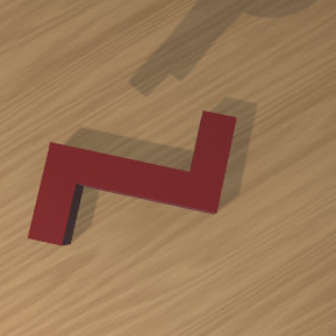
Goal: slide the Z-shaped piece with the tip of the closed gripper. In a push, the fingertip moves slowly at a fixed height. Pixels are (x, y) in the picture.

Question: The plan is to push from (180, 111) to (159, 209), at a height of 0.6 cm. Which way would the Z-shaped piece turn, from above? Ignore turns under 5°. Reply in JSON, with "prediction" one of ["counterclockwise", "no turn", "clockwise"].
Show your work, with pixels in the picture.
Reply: In the picture, it goes mostly down.
The center of mass is at (134, 179).
The push's line passes right of the center of mass.
Pushing down, right of the center of mass, turns it clockwise.
Answer: {"prediction": "clockwise"}
